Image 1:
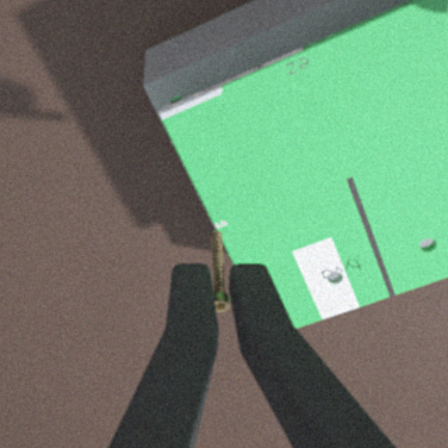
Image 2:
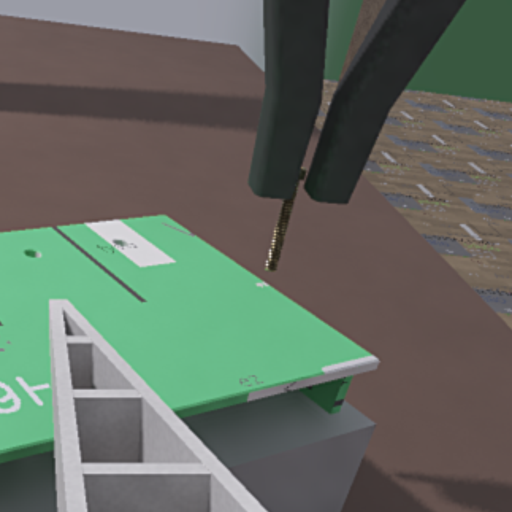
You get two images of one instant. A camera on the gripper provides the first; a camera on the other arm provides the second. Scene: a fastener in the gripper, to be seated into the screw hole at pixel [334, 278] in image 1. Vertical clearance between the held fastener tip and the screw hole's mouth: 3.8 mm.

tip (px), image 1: (216, 234)
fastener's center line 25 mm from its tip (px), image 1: (220, 303)
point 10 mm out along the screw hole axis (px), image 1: (342, 300)
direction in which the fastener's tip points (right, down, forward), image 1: [0.04, -0.62, 0.79]
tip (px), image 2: (270, 270)
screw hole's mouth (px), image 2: (121, 242)
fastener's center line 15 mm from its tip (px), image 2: (285, 212)
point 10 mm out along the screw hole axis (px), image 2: (128, 207)
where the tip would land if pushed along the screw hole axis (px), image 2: (266, 283)
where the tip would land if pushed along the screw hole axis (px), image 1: (215, 226)

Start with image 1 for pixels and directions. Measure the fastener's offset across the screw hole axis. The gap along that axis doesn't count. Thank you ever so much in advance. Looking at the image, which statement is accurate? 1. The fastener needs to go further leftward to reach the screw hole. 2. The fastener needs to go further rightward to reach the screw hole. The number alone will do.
2

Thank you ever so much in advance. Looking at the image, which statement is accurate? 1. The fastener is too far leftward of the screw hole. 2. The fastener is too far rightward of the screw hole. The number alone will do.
1

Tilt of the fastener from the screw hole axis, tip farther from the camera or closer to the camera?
closer

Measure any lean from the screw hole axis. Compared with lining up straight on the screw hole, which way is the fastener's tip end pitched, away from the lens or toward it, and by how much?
Toward the lens, 8°

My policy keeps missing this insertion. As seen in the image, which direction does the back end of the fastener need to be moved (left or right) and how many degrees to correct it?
Right, 4 degrees

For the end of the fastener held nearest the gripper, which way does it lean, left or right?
left

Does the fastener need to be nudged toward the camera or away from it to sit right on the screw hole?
Away from it

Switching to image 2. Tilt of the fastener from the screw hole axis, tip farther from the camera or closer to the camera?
closer
